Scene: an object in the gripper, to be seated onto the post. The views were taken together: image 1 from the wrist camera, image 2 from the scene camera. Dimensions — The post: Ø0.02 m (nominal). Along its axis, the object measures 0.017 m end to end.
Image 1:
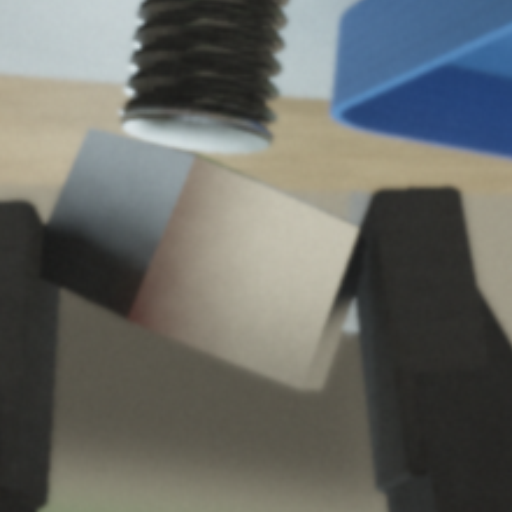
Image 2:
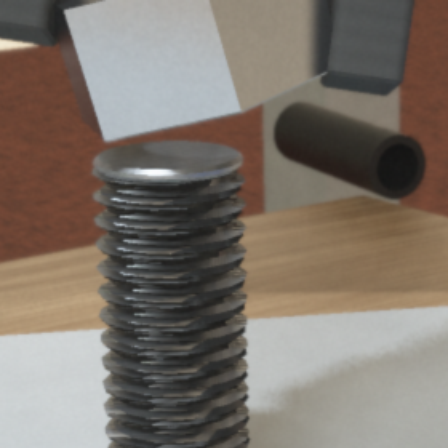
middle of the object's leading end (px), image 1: [234, 191]
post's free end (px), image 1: [196, 136]
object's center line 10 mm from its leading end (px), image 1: [202, 272]
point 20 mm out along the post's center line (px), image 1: [174, 302]
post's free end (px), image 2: [168, 154]
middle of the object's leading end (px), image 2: [210, 95]
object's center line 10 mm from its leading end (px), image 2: [189, 20]
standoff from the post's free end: 6.8 mm
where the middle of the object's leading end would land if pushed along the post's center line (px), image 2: [212, 146]
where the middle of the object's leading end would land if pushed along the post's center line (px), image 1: [241, 134]
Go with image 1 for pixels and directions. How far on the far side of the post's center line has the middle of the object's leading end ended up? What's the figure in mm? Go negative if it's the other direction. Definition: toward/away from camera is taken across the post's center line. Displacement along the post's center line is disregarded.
-5.1
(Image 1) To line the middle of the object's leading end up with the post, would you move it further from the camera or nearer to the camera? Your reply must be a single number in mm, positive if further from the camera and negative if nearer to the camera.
5.1
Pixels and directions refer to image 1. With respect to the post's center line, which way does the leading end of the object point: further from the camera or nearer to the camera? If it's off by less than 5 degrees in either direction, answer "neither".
neither
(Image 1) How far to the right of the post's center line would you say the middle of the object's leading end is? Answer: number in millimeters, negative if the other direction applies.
5.4
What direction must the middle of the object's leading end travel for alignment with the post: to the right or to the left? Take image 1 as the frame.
left
